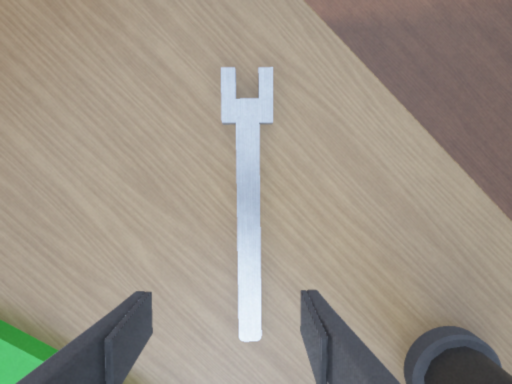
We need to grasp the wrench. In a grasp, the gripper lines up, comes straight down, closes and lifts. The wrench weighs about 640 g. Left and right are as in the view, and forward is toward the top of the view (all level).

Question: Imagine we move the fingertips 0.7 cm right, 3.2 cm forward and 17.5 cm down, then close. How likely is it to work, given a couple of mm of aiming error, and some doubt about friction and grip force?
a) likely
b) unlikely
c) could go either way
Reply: a

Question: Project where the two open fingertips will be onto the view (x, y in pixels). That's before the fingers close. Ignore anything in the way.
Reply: (217, 195) and (278, 195)

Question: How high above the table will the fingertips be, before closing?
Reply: 0.6 cm
